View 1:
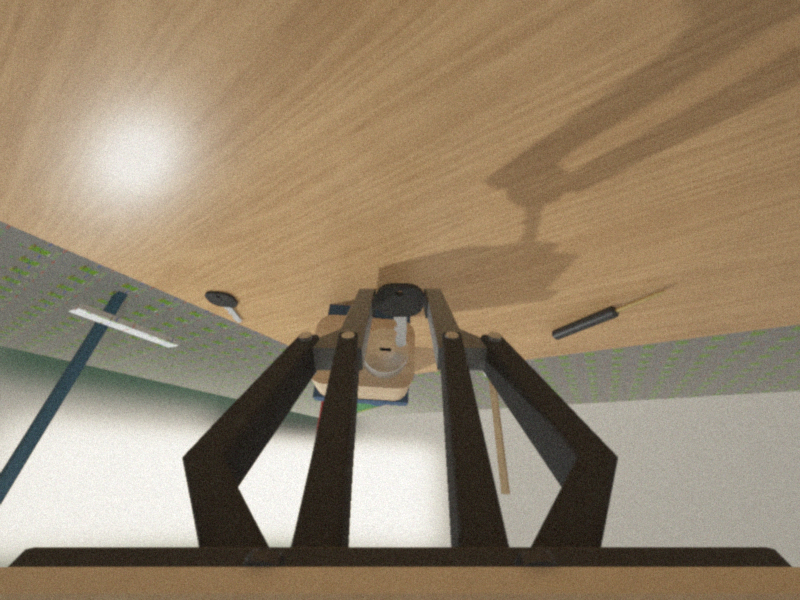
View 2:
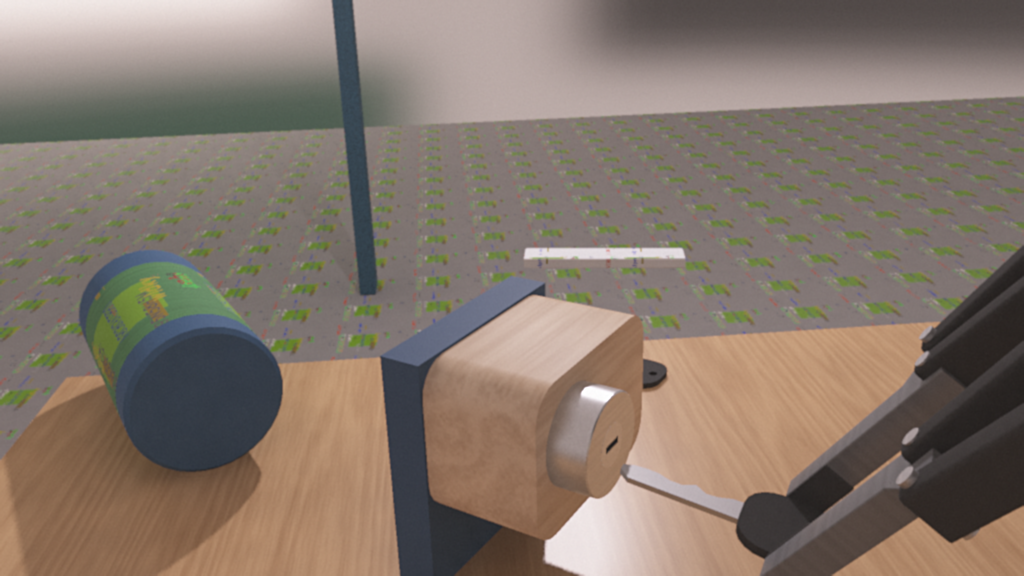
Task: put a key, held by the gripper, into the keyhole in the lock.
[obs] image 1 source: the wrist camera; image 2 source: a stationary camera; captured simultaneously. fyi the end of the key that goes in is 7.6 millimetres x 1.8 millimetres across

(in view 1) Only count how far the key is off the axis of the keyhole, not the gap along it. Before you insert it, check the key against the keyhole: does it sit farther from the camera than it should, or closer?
Farther
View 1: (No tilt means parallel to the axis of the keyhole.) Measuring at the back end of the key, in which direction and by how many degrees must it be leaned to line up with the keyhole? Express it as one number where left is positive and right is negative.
-7°
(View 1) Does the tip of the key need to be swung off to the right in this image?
No.
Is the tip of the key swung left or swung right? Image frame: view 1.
It's swung right.
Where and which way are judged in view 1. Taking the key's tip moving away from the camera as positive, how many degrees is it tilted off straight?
-8°
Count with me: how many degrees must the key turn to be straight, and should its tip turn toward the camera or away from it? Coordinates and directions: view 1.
8 degrees, away from the camera.
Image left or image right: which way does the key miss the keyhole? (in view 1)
Image right
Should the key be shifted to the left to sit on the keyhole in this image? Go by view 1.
Yes
